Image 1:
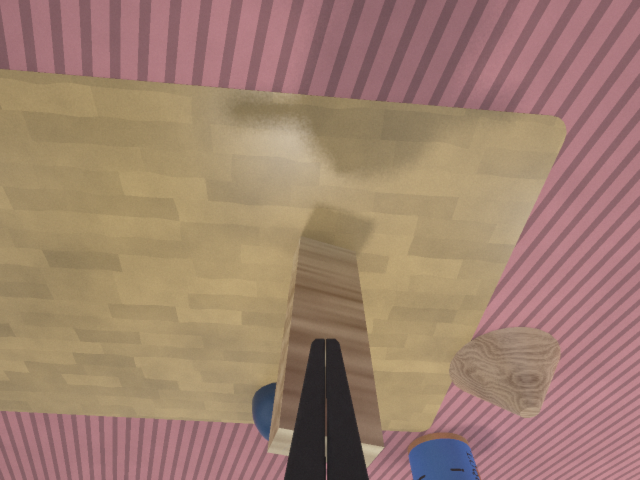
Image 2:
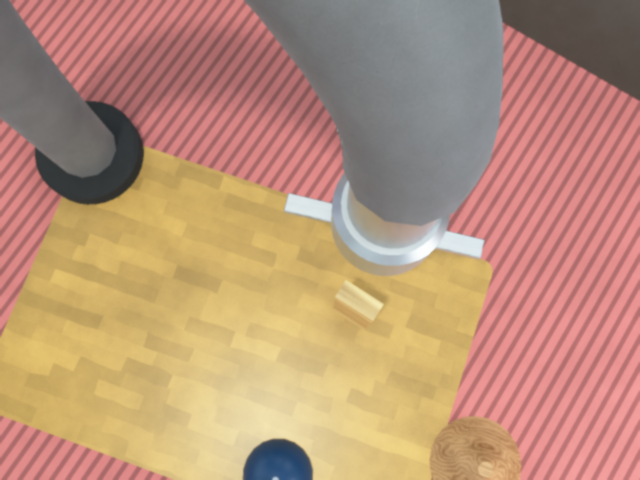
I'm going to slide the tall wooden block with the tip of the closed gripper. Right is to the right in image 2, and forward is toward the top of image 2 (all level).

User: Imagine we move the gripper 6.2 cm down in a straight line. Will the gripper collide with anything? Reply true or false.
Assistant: false
